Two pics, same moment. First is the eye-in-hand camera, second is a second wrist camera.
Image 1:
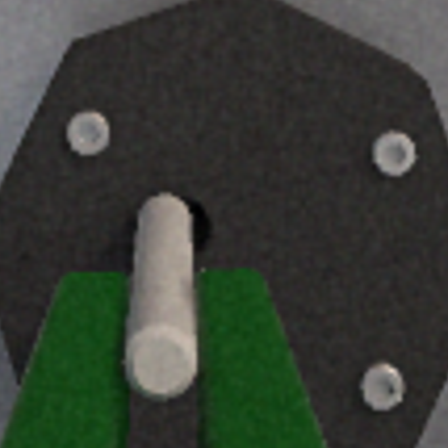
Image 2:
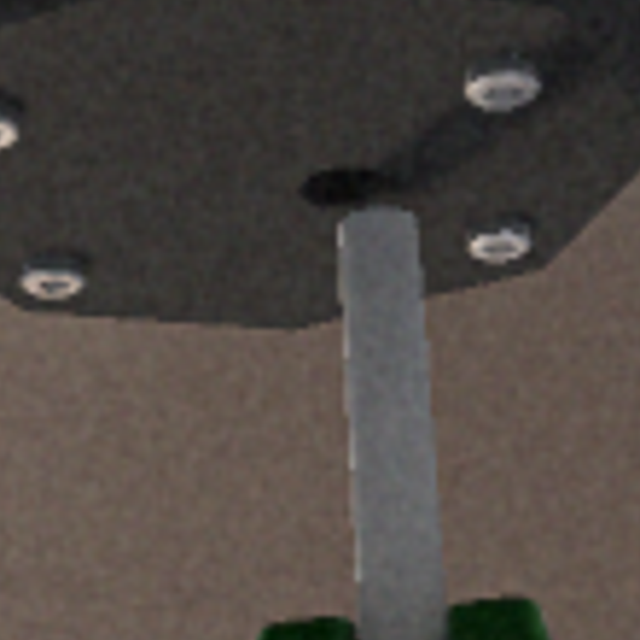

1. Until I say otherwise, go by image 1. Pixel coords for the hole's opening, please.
[182, 228]
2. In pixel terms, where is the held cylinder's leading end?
[164, 219]
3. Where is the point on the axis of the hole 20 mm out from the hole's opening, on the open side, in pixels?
[184, 284]
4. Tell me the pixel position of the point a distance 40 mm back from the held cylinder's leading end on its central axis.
[160, 351]
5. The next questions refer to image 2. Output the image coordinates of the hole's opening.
[345, 188]
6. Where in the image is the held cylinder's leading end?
[376, 215]
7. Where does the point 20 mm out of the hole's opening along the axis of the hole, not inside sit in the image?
[361, 475]
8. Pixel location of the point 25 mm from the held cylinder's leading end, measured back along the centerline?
[400, 586]
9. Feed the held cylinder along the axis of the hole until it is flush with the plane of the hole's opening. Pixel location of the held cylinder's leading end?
[375, 193]
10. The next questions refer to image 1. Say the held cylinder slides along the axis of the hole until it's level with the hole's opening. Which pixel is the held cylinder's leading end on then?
[164, 215]
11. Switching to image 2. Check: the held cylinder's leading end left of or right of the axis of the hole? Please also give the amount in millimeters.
right, 2.1 mm
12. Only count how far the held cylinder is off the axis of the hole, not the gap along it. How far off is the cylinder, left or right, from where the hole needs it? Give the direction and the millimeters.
2.1 mm right
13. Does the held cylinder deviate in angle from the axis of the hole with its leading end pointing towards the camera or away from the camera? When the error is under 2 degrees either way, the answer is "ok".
ok
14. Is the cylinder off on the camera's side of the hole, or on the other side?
the other side
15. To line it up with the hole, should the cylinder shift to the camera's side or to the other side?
the camera's side
